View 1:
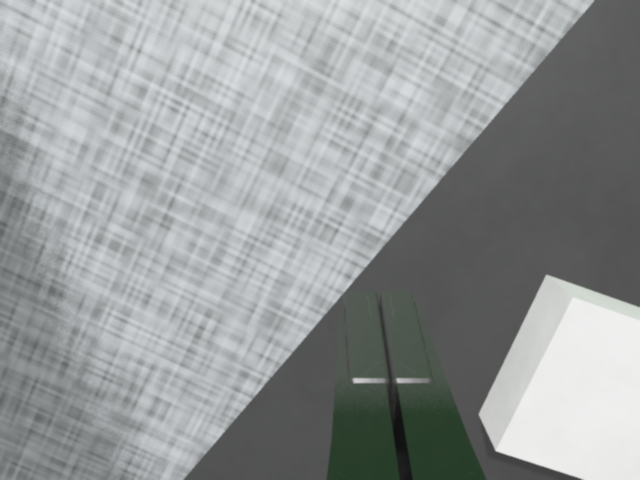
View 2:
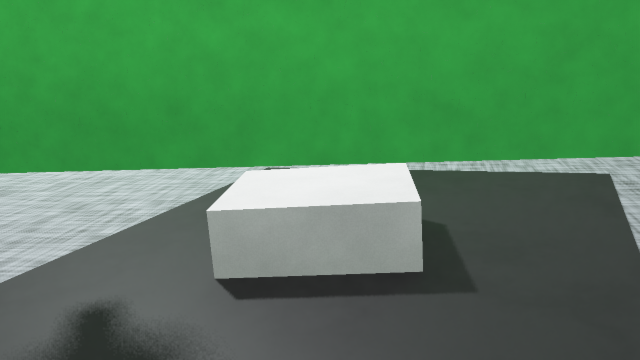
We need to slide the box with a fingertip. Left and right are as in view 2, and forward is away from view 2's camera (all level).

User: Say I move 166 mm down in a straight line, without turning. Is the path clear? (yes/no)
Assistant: yes
